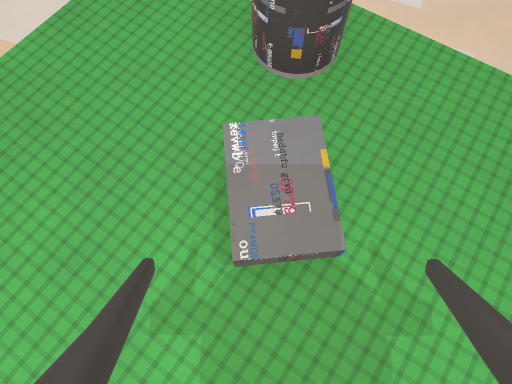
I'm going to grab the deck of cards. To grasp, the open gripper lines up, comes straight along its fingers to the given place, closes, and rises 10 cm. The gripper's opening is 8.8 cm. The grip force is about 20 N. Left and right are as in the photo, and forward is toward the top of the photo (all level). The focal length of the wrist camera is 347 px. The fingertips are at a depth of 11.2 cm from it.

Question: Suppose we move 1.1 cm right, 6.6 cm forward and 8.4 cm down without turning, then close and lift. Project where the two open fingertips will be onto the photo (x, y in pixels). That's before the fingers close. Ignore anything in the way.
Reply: [221, 182] and [363, 182]

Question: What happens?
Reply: It's held firmly, and lifts cleanly.

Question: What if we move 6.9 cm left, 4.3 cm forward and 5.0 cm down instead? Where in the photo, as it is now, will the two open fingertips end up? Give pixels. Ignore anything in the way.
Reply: [56, 198] and [229, 198]

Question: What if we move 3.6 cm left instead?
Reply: [44, 265] and [314, 266]

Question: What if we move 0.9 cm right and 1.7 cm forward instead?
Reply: [184, 216] and [442, 216]
